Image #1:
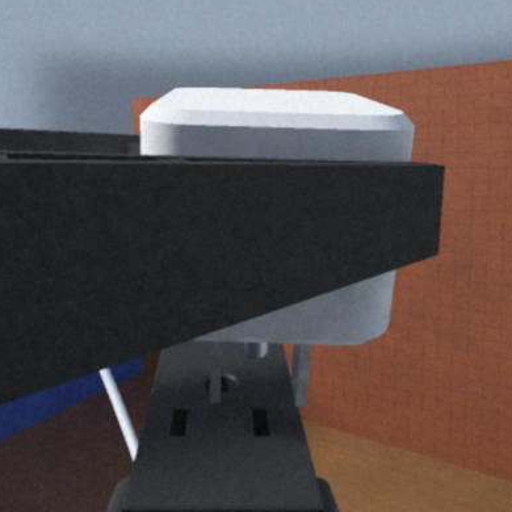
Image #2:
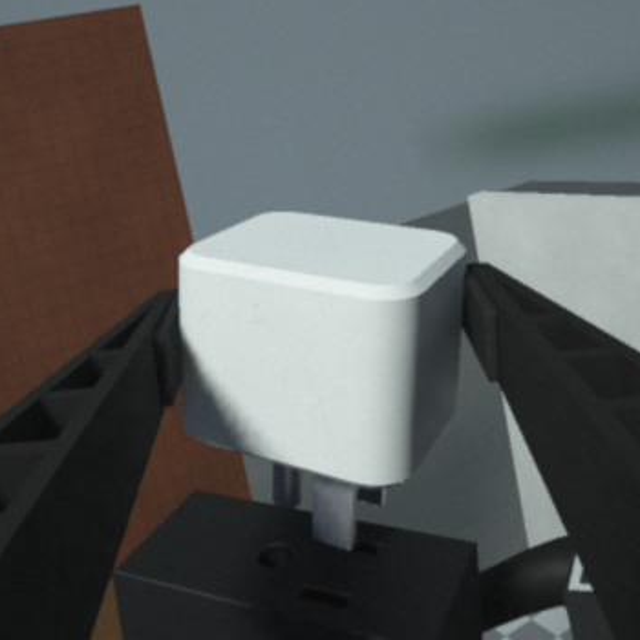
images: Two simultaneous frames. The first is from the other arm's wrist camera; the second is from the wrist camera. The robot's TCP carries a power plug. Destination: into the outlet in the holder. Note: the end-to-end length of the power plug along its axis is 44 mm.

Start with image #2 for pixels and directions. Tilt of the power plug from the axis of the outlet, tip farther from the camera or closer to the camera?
farther

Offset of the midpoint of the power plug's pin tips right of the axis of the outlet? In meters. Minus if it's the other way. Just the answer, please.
0.002

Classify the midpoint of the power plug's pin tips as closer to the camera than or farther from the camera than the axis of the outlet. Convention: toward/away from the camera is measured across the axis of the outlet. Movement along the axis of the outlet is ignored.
farther

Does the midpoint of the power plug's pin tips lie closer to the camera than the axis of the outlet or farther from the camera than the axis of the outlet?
farther

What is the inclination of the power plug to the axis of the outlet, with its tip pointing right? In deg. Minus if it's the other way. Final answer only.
-6
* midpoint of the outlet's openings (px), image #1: (220, 401)
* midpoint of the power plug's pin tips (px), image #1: (255, 372)
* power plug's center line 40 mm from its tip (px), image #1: (267, 130)
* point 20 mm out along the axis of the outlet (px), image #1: (219, 286)
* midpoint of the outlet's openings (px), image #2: (309, 562)
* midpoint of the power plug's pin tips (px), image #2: (320, 512)
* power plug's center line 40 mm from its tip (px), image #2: (325, 272)
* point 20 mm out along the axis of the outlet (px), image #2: (297, 443)
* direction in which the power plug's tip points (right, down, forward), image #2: [-0.01, 0.97, 0.23]
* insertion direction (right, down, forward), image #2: [0.10, 0.97, 0.20]
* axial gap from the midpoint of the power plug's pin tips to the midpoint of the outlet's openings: 0.005 m
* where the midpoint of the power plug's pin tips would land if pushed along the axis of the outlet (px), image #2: (323, 540)
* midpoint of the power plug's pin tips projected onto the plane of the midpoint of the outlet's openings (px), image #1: (254, 400)

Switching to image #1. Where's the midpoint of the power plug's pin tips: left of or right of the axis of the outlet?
right
